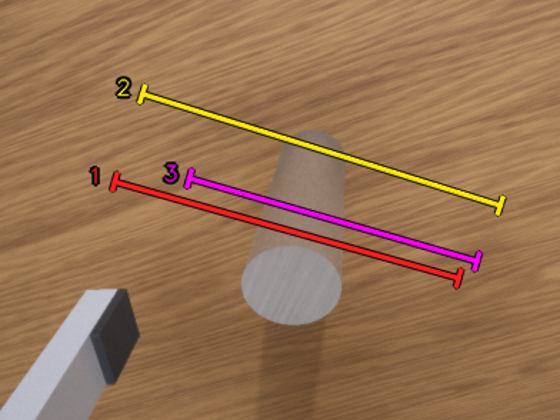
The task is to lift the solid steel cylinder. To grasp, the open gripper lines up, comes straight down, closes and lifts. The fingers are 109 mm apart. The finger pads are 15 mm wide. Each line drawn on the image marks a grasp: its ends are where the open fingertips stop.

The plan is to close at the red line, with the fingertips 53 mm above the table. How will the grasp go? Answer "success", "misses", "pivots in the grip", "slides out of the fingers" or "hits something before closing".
success
